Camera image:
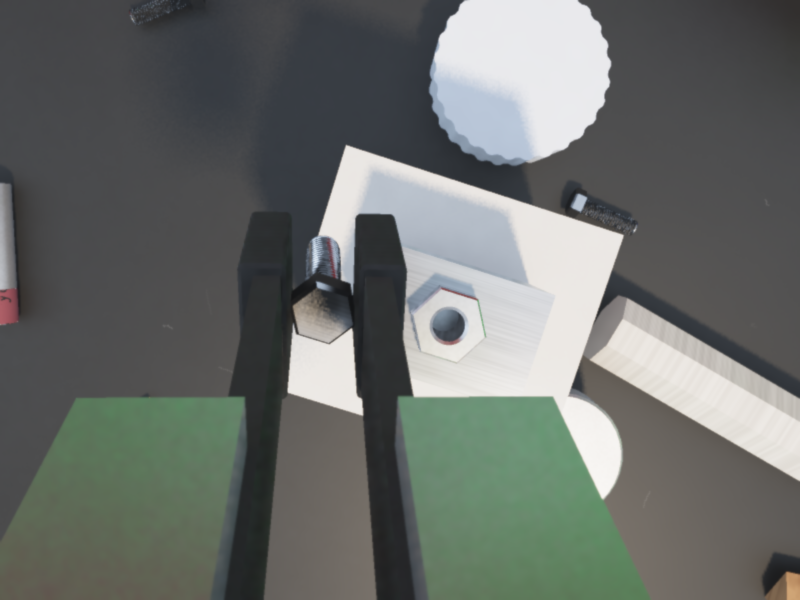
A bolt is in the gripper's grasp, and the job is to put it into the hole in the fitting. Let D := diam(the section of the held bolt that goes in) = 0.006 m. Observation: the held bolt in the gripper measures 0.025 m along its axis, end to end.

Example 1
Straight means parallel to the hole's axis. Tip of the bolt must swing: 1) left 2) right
2
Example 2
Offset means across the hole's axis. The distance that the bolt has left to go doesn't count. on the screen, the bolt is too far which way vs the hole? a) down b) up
b
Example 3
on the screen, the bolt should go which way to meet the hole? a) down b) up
a
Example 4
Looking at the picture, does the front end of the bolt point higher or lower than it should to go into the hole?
higher
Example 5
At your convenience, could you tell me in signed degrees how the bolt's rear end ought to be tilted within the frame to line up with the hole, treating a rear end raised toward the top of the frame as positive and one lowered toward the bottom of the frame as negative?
+20°
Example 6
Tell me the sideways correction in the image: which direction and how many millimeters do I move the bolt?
Right, 23.5 mm
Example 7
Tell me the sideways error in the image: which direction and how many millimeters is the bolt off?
Left, 23.5 mm
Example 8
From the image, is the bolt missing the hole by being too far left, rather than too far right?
Yes
